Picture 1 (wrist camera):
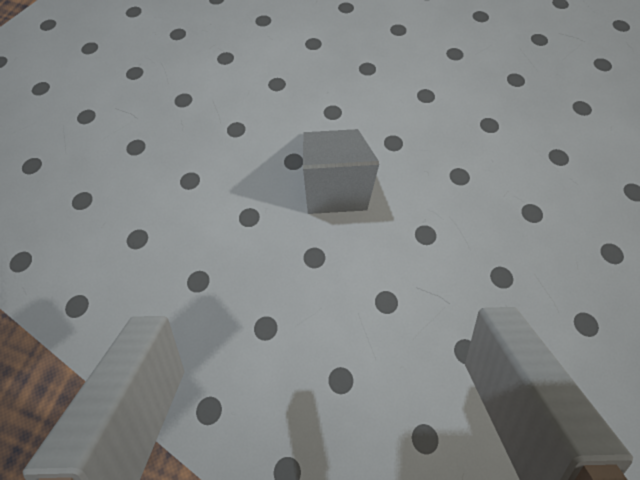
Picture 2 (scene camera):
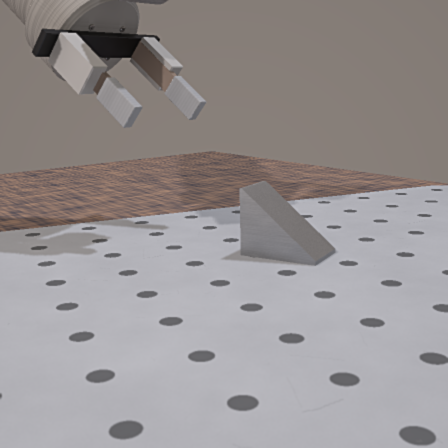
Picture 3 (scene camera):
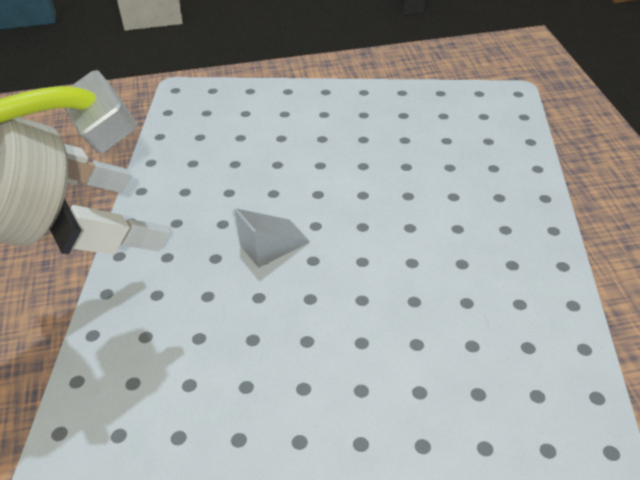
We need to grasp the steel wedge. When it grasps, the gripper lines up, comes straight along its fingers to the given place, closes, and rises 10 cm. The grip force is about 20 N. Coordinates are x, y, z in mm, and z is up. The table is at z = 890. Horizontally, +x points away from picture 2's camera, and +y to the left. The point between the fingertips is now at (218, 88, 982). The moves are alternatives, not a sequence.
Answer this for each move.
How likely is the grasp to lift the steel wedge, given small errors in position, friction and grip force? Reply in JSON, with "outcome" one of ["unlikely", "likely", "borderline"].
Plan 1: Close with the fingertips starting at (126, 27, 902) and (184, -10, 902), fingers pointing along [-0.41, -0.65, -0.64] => {"outcome": "likely"}
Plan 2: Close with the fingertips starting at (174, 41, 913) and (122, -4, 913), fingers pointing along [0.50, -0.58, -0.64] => {"outcome": "unlikely"}
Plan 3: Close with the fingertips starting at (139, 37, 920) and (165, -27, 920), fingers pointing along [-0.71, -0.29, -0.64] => {"outcome": "borderline"}
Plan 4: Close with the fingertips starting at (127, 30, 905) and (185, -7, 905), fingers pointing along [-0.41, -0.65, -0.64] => {"outcome": "likely"}
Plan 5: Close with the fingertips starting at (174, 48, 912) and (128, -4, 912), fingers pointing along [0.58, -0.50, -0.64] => {"outcome": "unlikely"}
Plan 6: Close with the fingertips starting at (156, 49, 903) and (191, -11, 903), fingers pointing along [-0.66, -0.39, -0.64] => {"outcome": "unlikely"}
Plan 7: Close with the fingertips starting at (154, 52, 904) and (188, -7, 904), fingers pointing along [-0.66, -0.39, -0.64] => {"outcome": "unlikely"}
